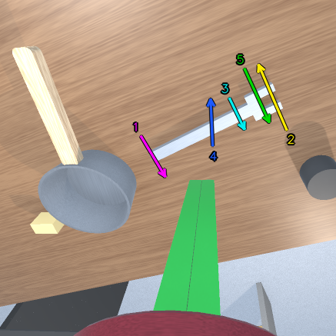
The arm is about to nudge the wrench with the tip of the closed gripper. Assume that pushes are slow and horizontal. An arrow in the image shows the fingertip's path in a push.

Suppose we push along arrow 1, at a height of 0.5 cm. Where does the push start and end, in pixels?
From (141, 136) to (165, 176)

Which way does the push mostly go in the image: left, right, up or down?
down

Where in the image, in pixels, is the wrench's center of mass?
(215, 125)

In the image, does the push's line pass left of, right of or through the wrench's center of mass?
Left of it

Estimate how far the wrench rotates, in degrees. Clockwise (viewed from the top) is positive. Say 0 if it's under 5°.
-17
